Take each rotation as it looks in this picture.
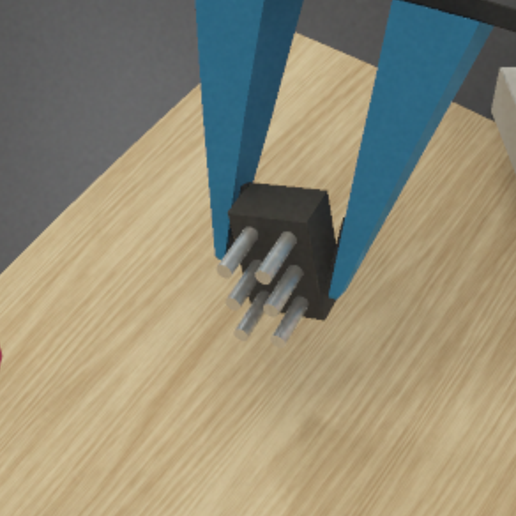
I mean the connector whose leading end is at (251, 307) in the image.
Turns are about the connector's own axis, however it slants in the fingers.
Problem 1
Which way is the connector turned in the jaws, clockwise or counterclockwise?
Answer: counterclockwise
